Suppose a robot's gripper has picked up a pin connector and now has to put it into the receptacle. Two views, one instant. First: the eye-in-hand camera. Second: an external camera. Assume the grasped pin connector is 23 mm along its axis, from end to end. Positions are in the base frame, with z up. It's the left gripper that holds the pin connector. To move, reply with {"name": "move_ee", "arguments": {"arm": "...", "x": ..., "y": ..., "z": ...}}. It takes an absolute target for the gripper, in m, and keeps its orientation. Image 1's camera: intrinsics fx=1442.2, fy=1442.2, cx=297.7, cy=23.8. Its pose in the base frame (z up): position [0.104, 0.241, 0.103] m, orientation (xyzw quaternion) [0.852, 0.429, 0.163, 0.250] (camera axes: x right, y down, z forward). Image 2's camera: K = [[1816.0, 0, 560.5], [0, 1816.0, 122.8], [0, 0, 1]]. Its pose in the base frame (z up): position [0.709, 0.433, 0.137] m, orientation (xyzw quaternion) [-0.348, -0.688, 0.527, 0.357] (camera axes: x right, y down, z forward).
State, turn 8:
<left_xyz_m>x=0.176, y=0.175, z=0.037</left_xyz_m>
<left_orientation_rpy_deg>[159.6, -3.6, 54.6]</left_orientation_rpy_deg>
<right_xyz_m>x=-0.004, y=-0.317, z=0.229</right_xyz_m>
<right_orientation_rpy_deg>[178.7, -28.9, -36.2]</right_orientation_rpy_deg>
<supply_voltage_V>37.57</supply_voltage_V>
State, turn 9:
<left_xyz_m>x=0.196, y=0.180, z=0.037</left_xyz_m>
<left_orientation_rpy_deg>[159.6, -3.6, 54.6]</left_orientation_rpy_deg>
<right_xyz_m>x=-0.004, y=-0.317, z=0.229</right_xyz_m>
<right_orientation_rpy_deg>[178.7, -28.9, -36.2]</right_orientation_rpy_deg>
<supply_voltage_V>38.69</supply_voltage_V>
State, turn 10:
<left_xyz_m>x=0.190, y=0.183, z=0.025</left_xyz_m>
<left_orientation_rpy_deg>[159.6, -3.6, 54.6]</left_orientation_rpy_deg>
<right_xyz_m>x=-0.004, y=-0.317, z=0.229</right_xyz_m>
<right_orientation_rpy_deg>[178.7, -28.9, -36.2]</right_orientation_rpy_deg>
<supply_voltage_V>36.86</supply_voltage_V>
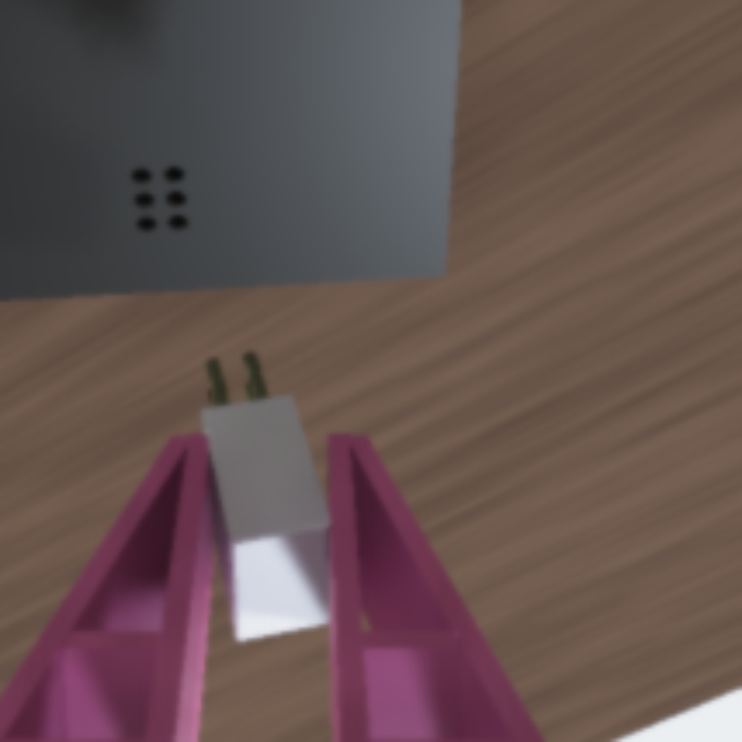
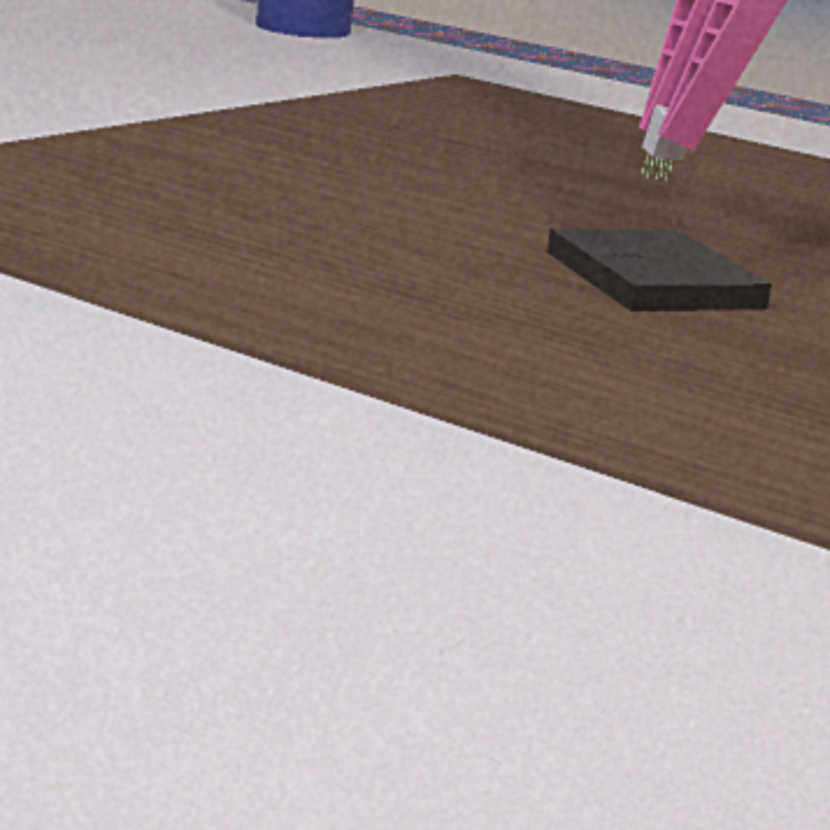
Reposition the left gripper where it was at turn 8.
{"name": "move_ee", "arguments": {"arm": "left", "x": 0.176, "y": 0.175, "z": 0.037}}

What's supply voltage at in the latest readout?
36.86 V
